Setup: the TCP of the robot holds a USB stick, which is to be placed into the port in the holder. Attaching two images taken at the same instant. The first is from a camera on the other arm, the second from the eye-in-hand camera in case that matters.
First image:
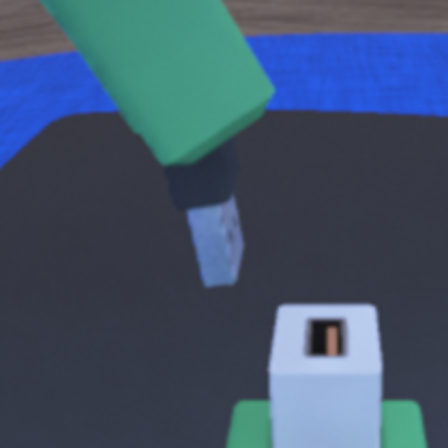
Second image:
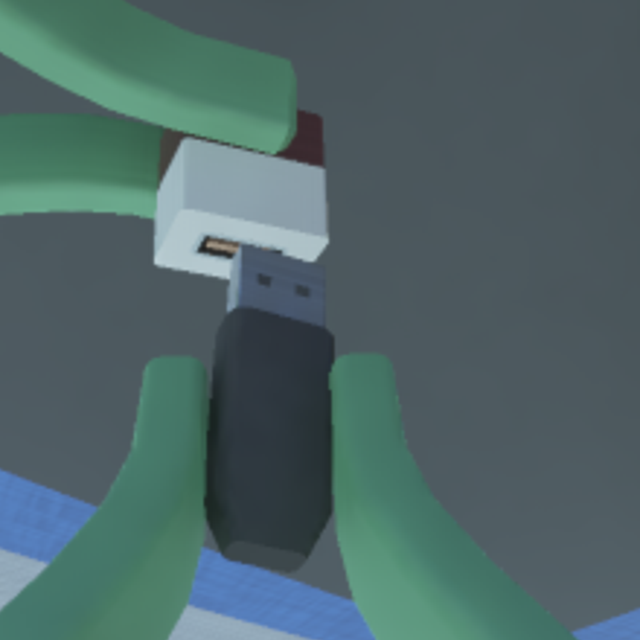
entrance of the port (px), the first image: [326, 336]
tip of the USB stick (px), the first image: [224, 266]
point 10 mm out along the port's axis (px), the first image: [325, 273]
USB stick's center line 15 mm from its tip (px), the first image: [204, 169]
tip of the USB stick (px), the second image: [278, 263]
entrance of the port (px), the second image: [239, 251]
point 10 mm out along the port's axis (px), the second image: [239, 308]
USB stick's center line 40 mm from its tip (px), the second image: [265, 529]
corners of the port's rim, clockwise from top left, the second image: [205, 234], [283, 250], [272, 267], [195, 252]
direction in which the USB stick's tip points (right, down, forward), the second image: [0.04, -0.81, 0.59]
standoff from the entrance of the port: 11.1 mm
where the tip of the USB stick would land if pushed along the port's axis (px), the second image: [277, 197]
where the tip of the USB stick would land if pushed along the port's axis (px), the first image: [229, 335]
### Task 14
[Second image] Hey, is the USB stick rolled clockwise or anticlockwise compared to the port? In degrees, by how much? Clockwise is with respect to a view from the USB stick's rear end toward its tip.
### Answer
0 deg
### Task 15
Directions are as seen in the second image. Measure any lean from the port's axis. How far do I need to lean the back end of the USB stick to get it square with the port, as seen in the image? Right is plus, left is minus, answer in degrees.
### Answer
3°
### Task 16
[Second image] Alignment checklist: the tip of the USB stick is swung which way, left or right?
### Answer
right
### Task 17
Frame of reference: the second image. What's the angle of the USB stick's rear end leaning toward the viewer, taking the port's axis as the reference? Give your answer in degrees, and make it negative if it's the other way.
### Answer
+9
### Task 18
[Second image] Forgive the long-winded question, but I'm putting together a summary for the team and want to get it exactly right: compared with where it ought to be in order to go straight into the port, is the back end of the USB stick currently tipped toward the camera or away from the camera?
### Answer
Toward
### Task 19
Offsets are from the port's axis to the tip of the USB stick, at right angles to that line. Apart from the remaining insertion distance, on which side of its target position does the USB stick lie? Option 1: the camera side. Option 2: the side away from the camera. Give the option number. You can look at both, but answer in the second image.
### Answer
1
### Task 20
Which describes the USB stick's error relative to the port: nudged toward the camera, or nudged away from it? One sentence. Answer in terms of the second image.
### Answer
It's nudged toward the camera.
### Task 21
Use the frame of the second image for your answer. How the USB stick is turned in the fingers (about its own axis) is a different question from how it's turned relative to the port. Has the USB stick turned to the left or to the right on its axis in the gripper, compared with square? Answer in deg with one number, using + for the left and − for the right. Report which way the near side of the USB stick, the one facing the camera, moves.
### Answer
-22
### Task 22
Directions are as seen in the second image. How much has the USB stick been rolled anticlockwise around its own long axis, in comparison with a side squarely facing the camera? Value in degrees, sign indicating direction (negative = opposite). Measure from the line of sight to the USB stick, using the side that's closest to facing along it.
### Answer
-19
